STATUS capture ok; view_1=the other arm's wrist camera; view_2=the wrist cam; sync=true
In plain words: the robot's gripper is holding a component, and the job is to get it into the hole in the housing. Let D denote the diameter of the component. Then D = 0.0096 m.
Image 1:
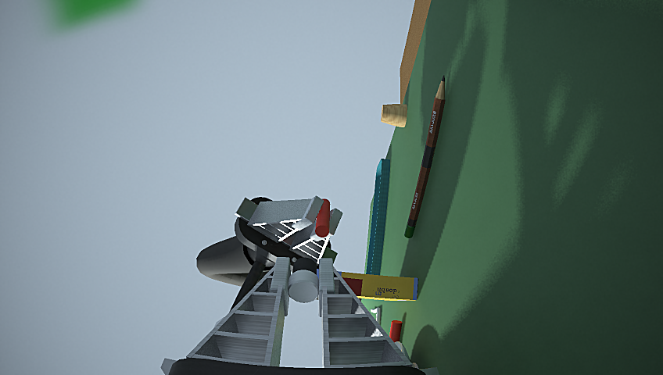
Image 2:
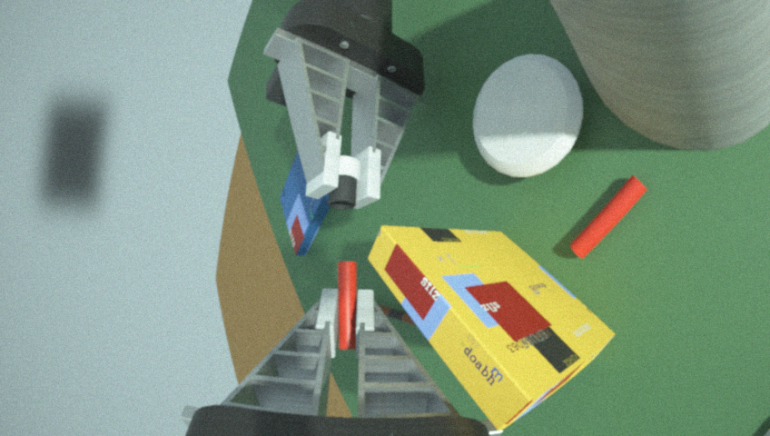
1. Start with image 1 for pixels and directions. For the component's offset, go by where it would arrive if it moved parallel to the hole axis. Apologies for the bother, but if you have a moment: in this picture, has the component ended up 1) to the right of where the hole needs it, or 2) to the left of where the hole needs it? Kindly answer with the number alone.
1
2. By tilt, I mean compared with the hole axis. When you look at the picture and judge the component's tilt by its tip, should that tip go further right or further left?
The tip should go further right.
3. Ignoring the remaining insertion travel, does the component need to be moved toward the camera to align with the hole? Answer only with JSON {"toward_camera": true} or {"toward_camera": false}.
{"toward_camera": false}
